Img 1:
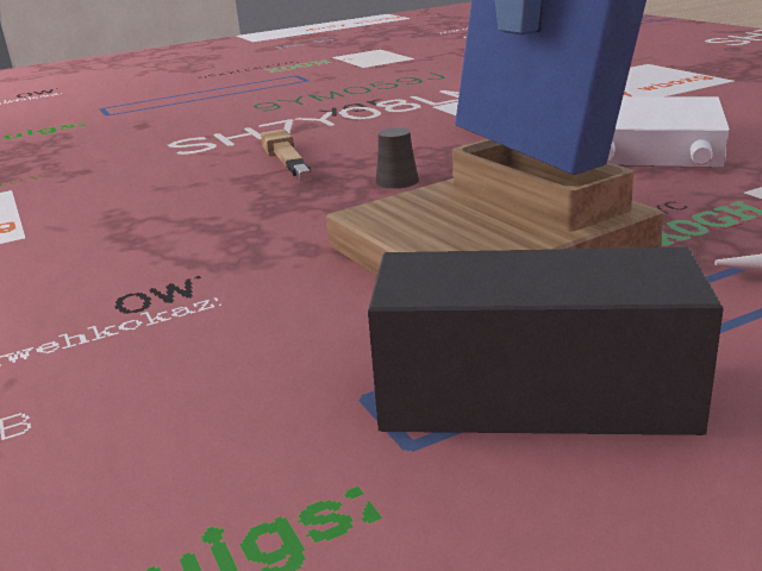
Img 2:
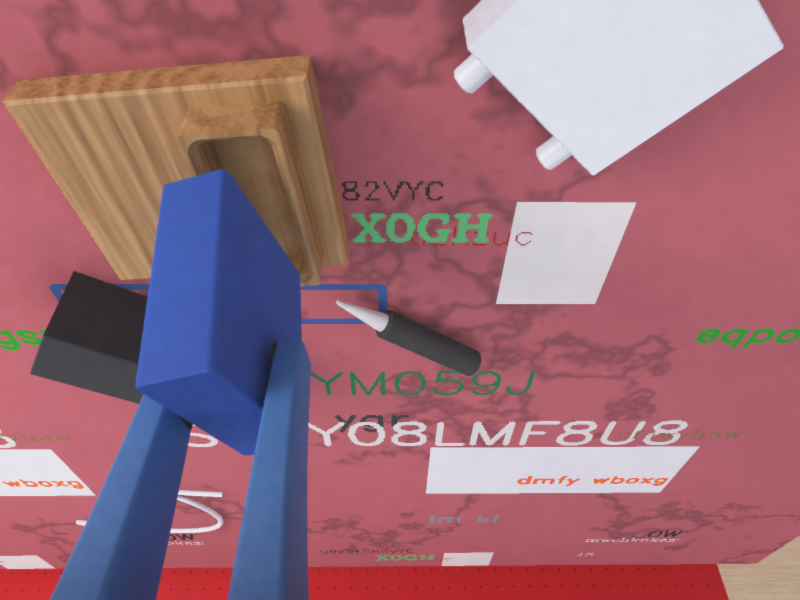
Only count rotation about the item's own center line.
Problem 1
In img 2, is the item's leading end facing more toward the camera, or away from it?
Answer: Away
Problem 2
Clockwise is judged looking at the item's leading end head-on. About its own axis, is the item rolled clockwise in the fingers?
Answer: Yes
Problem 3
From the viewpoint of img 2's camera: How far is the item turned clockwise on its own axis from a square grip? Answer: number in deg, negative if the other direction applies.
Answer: -9
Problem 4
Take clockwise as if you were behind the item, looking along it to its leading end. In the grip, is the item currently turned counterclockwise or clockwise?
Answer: Counterclockwise
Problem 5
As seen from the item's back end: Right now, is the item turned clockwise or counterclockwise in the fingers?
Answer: Counterclockwise
